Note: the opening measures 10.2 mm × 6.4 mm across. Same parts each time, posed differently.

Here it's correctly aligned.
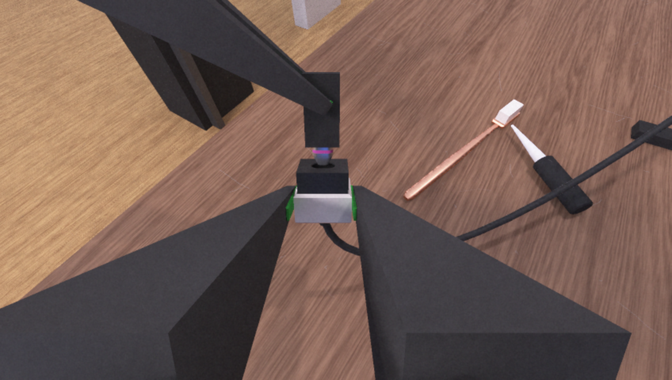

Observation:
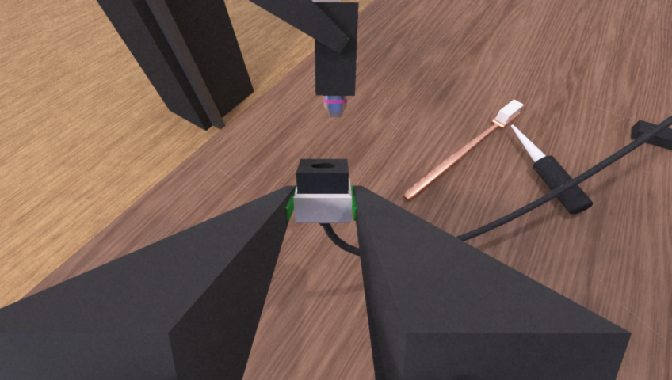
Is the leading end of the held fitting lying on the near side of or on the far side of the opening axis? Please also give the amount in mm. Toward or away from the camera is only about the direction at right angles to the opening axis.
Near side, 6.6 mm
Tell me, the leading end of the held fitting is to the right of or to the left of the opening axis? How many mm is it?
Right, 5.2 mm
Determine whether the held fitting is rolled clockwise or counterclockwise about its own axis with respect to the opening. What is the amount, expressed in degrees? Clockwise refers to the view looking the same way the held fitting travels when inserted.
0°
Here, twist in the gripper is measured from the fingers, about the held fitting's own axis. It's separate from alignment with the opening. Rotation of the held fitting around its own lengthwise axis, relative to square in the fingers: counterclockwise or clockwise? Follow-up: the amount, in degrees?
0°
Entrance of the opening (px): (323, 165)
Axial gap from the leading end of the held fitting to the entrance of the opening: 22.6 mm
